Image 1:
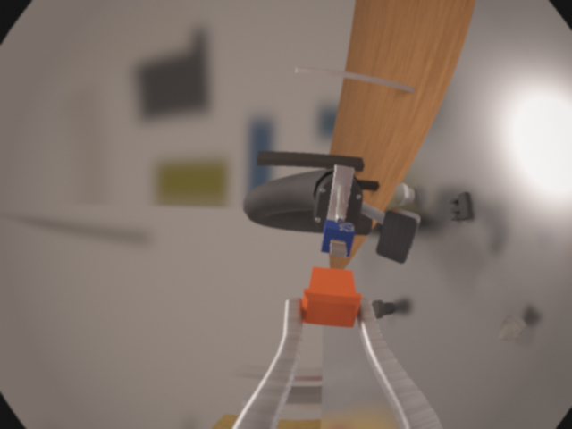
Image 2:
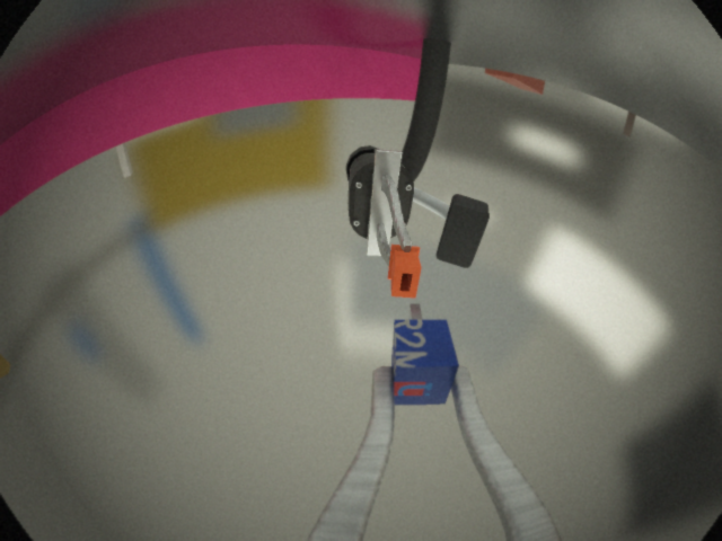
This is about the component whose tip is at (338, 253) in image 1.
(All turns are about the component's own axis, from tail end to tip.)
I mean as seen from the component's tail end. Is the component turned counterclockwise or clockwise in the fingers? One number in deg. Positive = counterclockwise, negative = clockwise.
0
